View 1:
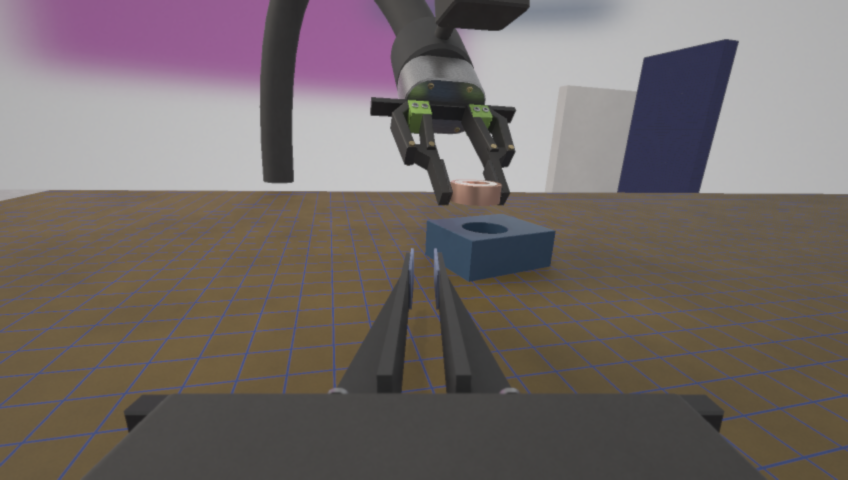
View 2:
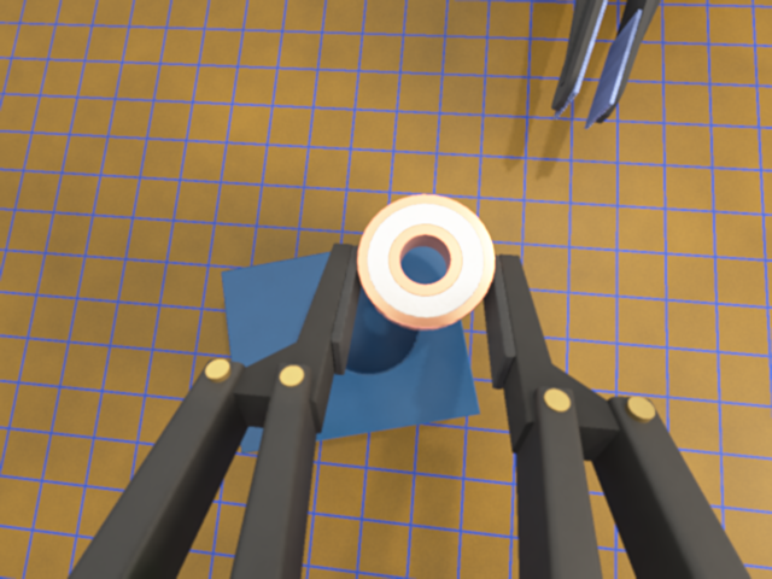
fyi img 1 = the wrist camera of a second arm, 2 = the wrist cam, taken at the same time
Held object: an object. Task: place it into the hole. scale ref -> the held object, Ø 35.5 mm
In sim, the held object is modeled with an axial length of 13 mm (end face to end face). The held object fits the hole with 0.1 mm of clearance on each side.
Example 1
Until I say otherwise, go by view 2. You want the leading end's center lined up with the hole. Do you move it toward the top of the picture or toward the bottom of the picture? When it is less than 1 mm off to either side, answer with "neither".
down

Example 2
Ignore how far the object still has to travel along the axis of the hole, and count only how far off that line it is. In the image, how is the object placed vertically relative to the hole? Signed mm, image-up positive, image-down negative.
+13.5 mm

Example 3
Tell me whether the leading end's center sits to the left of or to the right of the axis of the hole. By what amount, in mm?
right, 18.1 mm

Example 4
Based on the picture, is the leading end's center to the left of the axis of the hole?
no

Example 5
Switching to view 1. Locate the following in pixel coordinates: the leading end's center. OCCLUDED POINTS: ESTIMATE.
(474, 200)

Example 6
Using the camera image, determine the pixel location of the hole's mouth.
(484, 227)

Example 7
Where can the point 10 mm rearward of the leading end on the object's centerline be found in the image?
(475, 187)

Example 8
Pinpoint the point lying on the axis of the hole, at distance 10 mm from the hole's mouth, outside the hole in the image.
(485, 214)

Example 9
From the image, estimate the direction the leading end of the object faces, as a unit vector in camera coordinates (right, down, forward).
[-0.04, 0.96, 0.28]

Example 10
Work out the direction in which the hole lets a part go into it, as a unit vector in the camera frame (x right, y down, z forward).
[-0.04, 0.96, 0.28]

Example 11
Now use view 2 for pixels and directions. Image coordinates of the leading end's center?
(422, 269)

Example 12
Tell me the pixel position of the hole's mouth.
(367, 321)

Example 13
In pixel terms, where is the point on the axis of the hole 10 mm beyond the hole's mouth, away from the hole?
(364, 319)

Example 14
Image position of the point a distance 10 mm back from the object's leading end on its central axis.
(424, 261)

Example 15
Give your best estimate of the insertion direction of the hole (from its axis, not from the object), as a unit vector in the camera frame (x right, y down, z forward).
[0.06, 0.15, 0.99]

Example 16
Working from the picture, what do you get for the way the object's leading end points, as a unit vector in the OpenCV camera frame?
[0.06, 0.15, 0.99]

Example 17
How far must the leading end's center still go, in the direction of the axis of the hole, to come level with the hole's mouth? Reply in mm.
23.9 mm

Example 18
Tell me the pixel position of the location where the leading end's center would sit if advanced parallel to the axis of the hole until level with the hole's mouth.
(419, 282)

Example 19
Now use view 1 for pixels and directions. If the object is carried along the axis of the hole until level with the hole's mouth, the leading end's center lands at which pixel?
(471, 233)
